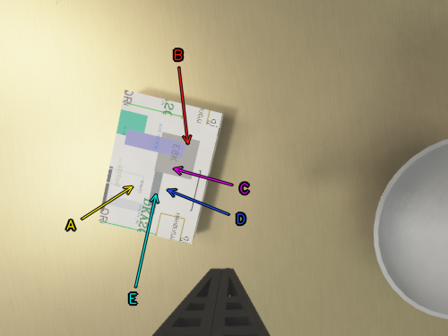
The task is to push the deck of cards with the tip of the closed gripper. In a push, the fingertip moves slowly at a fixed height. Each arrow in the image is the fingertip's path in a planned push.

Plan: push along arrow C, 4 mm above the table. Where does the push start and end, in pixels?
From (232, 184) to (174, 168)

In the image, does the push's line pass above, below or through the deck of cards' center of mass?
Through it

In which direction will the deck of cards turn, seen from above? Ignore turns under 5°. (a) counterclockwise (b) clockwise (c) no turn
c
